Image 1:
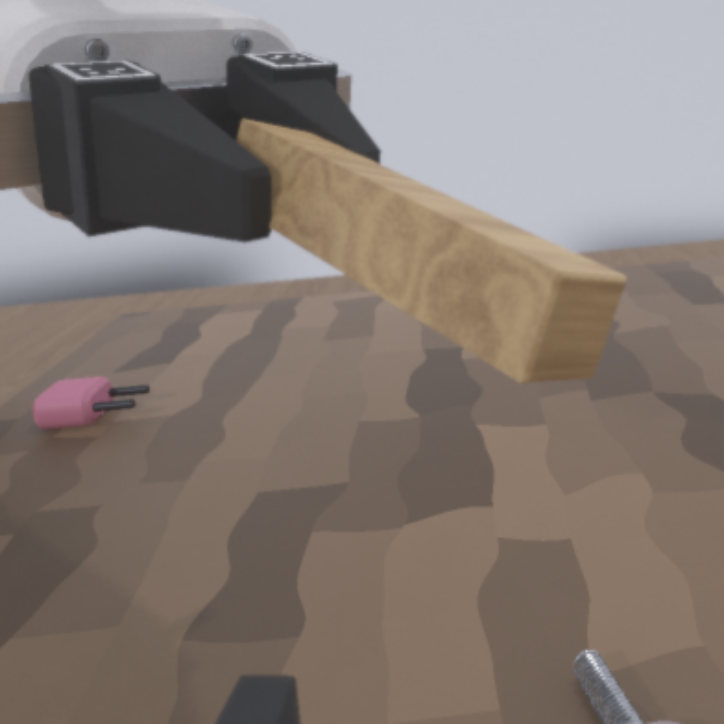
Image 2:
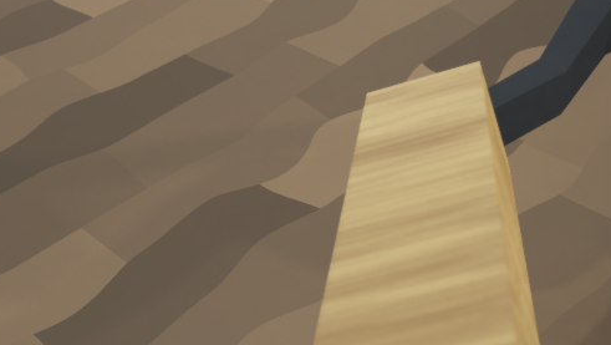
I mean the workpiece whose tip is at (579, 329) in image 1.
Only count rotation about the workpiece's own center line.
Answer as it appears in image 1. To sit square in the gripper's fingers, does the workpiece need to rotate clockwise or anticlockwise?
Anticlockwise

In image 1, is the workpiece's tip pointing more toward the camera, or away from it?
Toward

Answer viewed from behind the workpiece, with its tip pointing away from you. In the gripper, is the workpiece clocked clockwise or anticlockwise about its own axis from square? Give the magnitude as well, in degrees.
17° anticlockwise

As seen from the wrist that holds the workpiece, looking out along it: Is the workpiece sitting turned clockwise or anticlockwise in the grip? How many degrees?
17° anticlockwise

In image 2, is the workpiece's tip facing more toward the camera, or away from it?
Away
